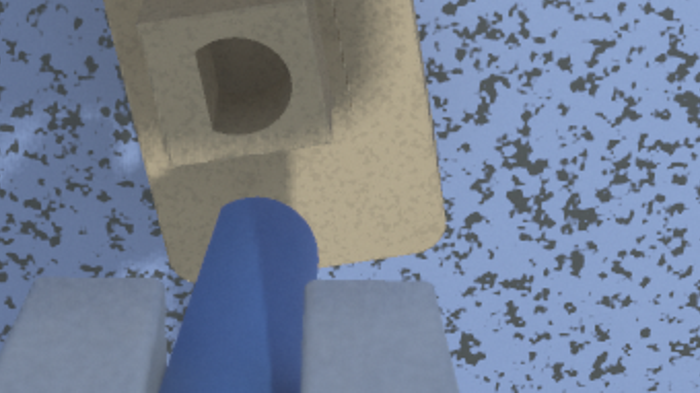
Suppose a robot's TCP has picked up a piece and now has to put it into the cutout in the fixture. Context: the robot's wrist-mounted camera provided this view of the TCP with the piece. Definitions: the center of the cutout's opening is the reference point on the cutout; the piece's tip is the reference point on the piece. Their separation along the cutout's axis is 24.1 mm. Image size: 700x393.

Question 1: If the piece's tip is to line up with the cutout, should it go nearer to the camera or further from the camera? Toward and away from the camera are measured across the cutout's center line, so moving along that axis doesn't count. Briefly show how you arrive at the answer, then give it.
Tip at (256, 256), cutout at (236, 86)
Gap along the axis ≈ 24.1 mm
Pushed straight in, it lands at (269, 118)
Its miss has a component of 27.8 px further from the camera
Scale that way ≈ 7.84 px/mm
Offset = 27.8 / 7.84 = 3.5 mm
Answer: Nearer

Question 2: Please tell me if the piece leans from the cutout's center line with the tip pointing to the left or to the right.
Right

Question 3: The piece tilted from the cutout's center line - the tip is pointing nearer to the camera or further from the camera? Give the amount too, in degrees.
Further, 17°

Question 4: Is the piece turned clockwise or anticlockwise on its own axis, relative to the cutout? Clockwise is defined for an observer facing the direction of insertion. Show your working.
Across its tip, its midline runs from (213, 255) to (298, 257)
Matched to the cutout, that would run from (214, 263) to (298, 249)
So it's rolled about 11° clockwise
Answer: Clockwise

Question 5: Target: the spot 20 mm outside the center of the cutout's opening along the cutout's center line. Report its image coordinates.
(220, 195)

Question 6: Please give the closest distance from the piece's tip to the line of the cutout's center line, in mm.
5.4 mm
